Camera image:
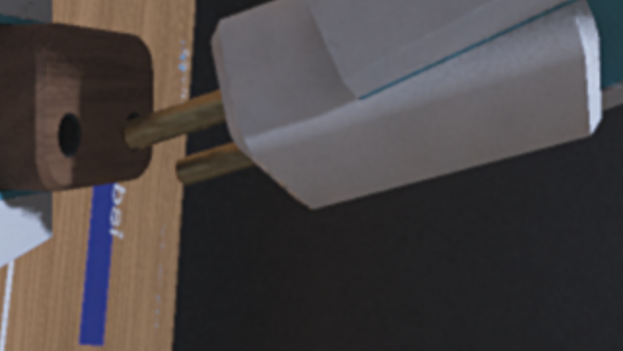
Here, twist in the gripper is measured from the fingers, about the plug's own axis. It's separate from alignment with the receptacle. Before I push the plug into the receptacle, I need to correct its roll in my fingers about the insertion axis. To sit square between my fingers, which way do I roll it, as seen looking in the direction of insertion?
Counterclockwise
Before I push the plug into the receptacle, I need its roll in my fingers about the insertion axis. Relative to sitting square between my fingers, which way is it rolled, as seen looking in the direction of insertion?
Clockwise
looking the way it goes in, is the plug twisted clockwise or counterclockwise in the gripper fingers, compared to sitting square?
clockwise
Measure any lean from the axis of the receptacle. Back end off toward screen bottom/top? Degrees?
Toward screen top, 17.7°
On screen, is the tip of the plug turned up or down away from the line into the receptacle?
down
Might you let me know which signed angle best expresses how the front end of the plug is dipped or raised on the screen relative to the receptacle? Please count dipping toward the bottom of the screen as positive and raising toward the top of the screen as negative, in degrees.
+17.7°
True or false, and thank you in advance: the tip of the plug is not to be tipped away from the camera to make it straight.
False
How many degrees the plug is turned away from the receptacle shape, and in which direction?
19.5° clockwise
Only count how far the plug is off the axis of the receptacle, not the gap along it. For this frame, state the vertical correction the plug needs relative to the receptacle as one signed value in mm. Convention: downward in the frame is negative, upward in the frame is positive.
+3.2 mm
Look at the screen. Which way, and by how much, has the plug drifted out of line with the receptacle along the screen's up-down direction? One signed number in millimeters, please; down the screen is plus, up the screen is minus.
+3.2 mm
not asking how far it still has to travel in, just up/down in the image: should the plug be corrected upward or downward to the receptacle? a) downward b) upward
b
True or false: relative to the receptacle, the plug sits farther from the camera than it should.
True
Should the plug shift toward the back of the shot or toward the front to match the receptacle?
Toward the front
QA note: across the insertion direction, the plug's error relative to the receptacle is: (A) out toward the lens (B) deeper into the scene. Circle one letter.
B
